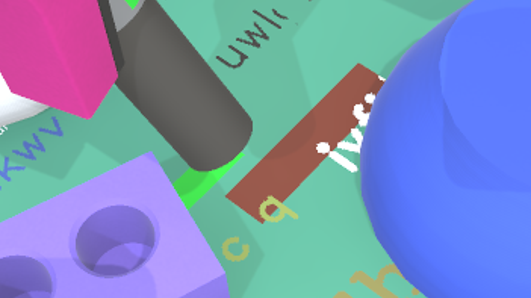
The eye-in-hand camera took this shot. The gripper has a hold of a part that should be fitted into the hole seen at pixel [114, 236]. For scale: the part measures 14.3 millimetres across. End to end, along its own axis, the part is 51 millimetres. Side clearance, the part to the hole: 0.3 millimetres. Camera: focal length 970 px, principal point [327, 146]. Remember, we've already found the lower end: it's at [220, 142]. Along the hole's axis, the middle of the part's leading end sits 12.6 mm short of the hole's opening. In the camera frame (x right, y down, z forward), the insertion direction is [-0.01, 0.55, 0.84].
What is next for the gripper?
Tilt the part's top 23.5° right and 19.4° to the near side, pivoting on its lower end. Shift the part 23.1 mm left and 6.5 mm to the near side. Then guide it straight in.
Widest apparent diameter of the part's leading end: 78 px
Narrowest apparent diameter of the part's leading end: 45 px
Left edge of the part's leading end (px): [188, 162]
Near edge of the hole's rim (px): [121, 271]
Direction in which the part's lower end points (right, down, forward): [0.46, 0.62, 0.63]
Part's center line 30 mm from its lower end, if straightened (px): [204, 36]
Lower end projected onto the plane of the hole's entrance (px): [226, 177]
